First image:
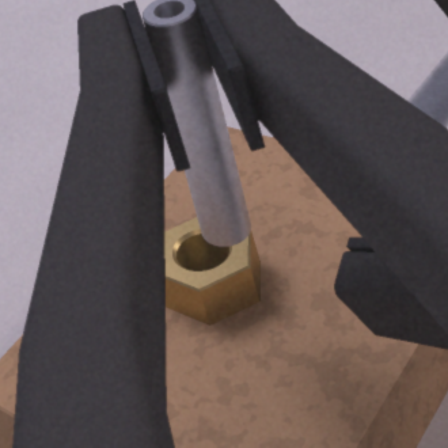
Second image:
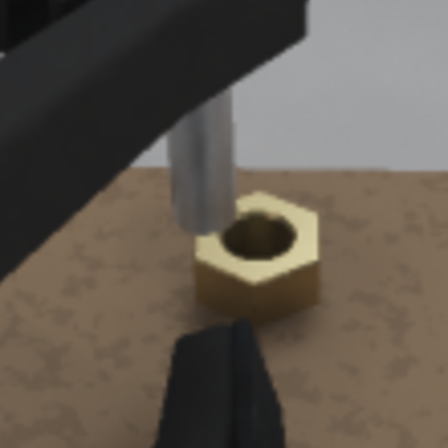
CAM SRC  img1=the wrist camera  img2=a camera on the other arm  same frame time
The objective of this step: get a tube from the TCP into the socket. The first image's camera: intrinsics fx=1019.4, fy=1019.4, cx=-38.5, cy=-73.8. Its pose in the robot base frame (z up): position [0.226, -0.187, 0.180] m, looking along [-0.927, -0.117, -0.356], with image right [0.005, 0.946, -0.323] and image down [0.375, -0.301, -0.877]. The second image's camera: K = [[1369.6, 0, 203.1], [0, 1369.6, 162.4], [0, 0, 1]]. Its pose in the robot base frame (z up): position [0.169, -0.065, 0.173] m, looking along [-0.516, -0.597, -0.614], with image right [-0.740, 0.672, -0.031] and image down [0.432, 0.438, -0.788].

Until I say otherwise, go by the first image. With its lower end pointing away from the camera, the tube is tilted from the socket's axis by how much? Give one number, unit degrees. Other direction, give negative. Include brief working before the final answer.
If it were straight, the tube would be seen about 49° from end-on
It's seen about 47° from end-on
Its top leans 49 - 47 = 2° towards the camera, so its lower end points away from the camera
Answer: +2
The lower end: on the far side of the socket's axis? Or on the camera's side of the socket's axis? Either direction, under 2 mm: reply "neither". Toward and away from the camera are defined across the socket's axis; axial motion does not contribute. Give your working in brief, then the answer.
The first image: lower end at [226, 228], socket at [201, 249]
The second image: lower end at [205, 213], socket at [257, 235]
Let g be the gap along the axis, d the offset away from the first image's camera, and s the offset to the right in the first image
s ≈ 5.8 mm
In the first image it looks 2.5 mm out along the axis: 0.75 g + 0.66 d - 0.01 s = 2.5
In the second image it looks -7.5 mm across the axis (right is positive): 0.74 d + 0.67 s = -7.5
Solving: g = 17.0 mm, d = -15.4 mm
Answer: camera's side
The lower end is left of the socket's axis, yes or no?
no
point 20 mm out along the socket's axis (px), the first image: [178, 173]
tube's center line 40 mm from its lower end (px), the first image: [181, 55]
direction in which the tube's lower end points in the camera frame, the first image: [0.30, 0.86, 0.40]
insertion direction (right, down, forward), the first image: [0.32, 0.88, 0.36]
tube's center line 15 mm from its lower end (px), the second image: [199, 133]
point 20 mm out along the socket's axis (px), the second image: [256, 135]
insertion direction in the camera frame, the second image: [0.03, 0.79, 0.61]
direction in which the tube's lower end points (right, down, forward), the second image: [0.05, 0.75, 0.65]
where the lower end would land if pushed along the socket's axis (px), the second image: [208, 298]
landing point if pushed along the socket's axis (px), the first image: [246, 295]
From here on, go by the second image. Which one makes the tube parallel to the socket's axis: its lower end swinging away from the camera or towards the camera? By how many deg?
towards, 3 degrees
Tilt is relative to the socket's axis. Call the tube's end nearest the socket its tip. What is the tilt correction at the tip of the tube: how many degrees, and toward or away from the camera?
3° toward the camera
